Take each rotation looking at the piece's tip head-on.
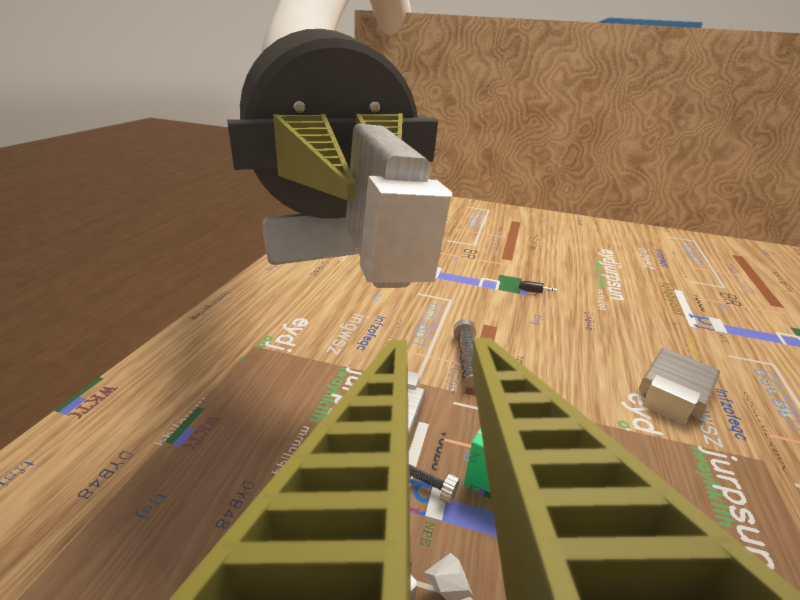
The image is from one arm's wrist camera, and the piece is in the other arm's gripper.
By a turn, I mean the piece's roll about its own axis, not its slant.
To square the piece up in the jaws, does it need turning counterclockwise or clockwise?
counterclockwise
